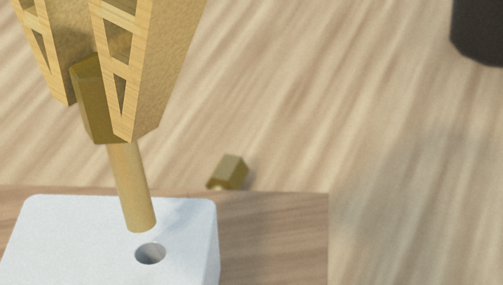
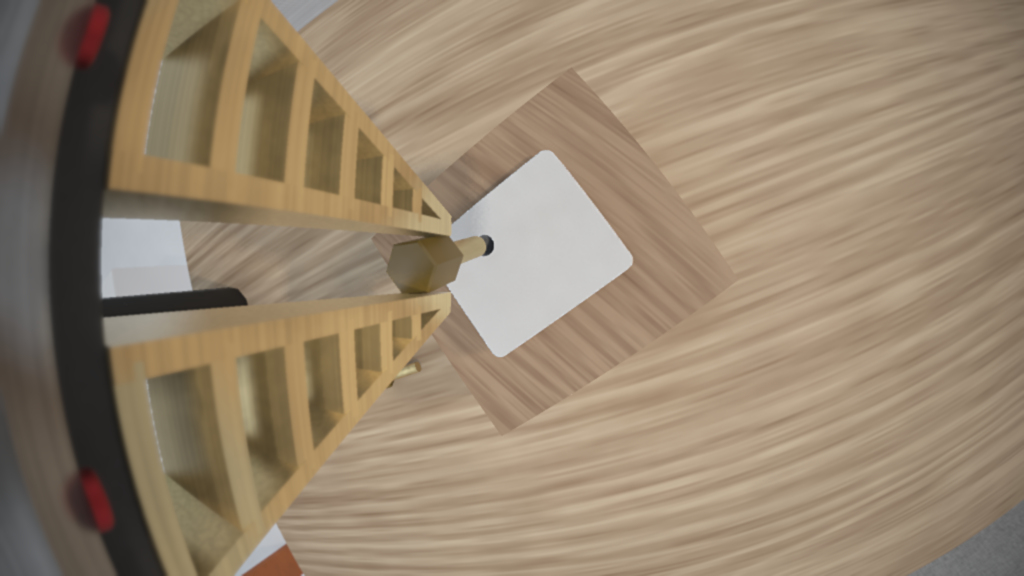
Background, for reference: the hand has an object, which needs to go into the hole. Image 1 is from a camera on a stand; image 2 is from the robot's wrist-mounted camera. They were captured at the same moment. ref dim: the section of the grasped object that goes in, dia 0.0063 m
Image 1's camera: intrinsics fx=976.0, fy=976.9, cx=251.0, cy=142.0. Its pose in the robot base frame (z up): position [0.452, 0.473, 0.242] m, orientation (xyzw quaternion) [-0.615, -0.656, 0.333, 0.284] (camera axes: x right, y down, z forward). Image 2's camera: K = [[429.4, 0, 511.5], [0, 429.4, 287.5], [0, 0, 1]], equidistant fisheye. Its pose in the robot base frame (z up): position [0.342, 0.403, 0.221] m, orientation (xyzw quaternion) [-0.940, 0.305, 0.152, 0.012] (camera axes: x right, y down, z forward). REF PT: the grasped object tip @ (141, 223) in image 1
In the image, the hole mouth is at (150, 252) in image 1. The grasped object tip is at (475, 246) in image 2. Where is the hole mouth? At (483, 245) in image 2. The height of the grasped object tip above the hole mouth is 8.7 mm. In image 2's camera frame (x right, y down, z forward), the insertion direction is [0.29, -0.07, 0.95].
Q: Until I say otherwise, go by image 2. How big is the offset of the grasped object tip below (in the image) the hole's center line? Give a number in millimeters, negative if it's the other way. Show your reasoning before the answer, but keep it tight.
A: Tip at (475, 246), hole at (483, 245)
Gap along the axis ≈ 8.7 mm
Pushed straight in, it lands at (486, 247)
Its miss has a component of 1.4 px down in the image
Scale that way ≈ 3.21 px/mm
Offset = 1.4 / 3.21 = 0.4 mm
Answer: 0.4

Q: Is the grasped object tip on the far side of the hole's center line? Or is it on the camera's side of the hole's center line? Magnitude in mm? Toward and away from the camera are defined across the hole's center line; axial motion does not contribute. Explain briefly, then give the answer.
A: Image 2: tip at (475, 246), hole at (483, 245)
Image 1: tip at (141, 223), hole at (150, 252)
Let g be the gap along the axis, d the offset away from image 2's camera, and s the offset downward in image 2
s ≈ 0.4 mm
In image 2 it looks 2.3 mm out along the axis: 0.36 g + 0.93 d = 2.3
In image 1 it looks 6.2 mm out along the axis: 0.72 g + 0.4 d + 0.57 s = 6.2
Solving: g = 8.8 mm, d = -0.9 mm
Answer: 0.9 mm to the camera's side

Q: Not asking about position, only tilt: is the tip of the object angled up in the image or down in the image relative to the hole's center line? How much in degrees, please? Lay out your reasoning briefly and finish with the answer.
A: Tip at (475, 246)
30 mm back along its center line: (426, 262)
If it were straight, that would be at (426, 244)
The difference has a component of 18.9 px down in the image
At about 4.39 px/mm, that's 18.9 / 4.39 = 4.3 mm
Its tail end leans asin(4.3 / 30) = 8° that way, so its tip points up in the image
Answer: 8° up

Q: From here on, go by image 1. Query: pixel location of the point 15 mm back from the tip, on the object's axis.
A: (126, 163)

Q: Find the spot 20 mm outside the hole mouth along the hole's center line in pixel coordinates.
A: (140, 181)

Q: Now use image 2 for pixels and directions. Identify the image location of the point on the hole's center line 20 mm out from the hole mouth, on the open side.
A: (457, 243)

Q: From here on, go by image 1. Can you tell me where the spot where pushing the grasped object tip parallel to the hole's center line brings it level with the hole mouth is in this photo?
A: (145, 253)
